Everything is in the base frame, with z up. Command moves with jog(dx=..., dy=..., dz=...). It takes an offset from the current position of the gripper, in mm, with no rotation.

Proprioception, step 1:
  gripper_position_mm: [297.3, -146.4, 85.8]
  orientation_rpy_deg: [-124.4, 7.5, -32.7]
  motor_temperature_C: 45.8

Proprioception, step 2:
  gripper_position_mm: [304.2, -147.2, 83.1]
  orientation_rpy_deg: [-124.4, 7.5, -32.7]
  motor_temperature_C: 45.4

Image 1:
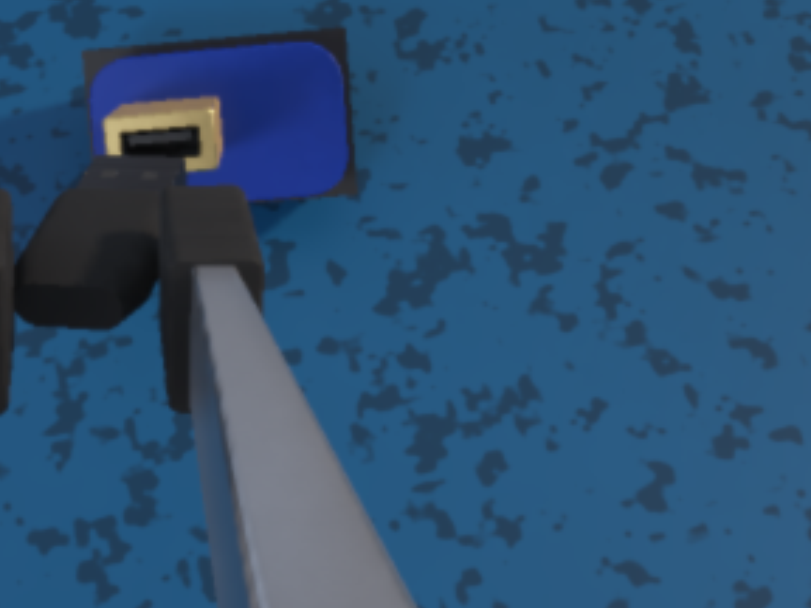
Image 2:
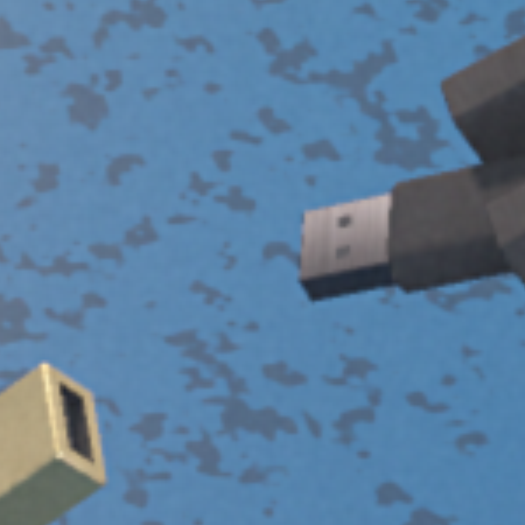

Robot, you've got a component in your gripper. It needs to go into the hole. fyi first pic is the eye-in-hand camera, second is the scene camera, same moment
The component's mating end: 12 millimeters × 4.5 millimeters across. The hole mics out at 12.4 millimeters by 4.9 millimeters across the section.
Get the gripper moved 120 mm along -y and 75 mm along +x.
jog(dx=75.0, dy=-120.0, dz=0.0)
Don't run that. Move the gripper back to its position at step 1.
jog(dx=-6.9, dy=0.8, dz=2.7)
